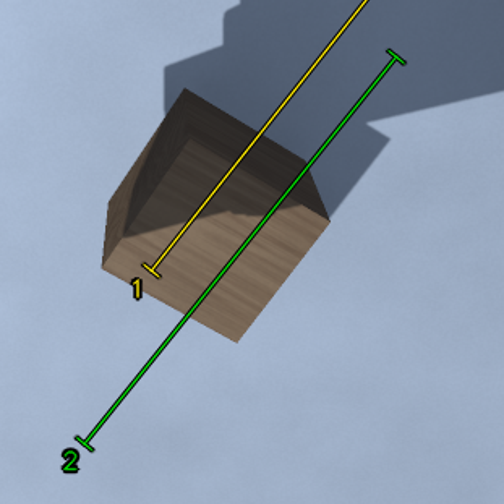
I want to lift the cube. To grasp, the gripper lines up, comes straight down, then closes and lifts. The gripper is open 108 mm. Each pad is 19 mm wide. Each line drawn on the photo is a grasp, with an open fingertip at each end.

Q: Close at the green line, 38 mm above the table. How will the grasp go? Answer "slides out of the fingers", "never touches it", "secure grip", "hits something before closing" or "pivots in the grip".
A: never touches it
